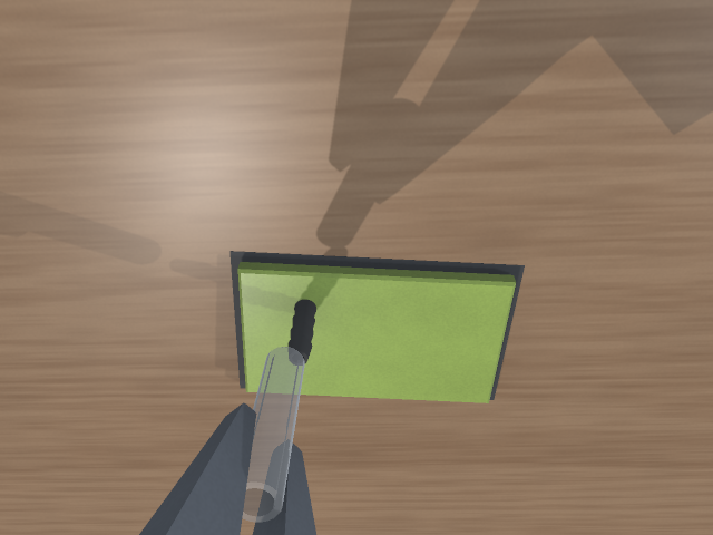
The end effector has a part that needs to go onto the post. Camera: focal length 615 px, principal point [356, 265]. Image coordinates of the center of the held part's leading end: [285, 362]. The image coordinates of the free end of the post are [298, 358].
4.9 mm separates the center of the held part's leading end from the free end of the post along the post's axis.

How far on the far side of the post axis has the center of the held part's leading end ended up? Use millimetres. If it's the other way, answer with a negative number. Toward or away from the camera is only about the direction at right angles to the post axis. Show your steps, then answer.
Leading end at [285, 362], post at [298, 358]
Gap along the axis ≈ 4.9 mm
Pushed straight on, it lands at [287, 350]
Its miss has a component of 6.8 px towards the camera
Scale that way ≈ 2.9 px/mm
Offset = 6.8 / 2.9 = 2.3 mm
=> -2.3
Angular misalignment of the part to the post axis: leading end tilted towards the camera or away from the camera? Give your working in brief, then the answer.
Leading end at [285, 362]
30 mm back along its center line: [268, 441]
If it were straight, that would be at [269, 456]
The difference has a component of 13.3 px towards the camera
At about 3.2 px/mm, that's 13.3 / 3.2 = 4.2 mm
Its tail end leans asin(4.2 / 30) = 8° that way, so its leading end points away from the camera
=> away
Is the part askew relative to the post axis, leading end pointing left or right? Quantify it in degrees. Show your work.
Leading end at [285, 362]
30 mm back along its center line: [268, 441]
If it were straight, that would be at [269, 456]
The difference has a component of 2.8 px left
At about 4.74 px/mm, that's 2.8 / 4.74 = 0.6 mm
Its tail end leans asin(0.6 / 30) = 1° that way, so its leading end points right
=> right, 1°
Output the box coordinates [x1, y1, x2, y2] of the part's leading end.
[266, 345, 304, 378]
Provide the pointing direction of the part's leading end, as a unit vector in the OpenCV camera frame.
[0.01, -0.41, 0.91]
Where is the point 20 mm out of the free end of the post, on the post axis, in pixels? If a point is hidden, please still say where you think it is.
[290, 414]
